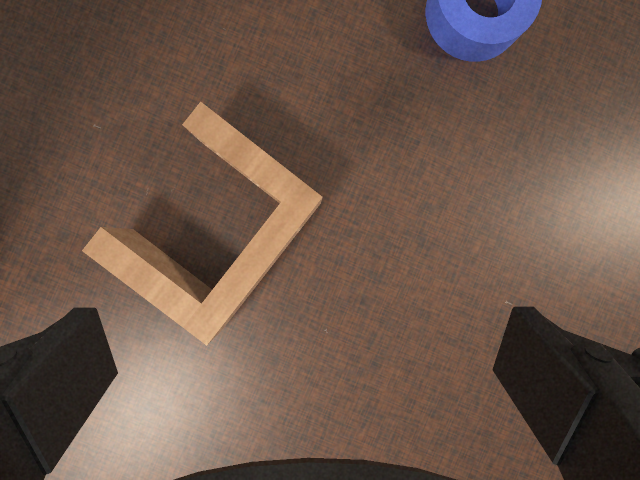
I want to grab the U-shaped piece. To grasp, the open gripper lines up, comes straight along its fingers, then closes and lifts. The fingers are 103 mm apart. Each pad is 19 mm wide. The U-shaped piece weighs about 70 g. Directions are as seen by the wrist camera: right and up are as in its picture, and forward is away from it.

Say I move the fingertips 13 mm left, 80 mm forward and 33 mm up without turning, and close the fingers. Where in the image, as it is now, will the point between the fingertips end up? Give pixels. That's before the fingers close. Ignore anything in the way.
(287, 227)

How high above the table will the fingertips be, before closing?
41 mm

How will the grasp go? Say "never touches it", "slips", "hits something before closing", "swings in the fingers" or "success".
never touches it

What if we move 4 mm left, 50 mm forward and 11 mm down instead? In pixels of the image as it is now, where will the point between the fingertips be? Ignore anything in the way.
(303, 329)

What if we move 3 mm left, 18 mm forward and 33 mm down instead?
(302, 426)

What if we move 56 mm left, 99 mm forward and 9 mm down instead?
(215, 303)
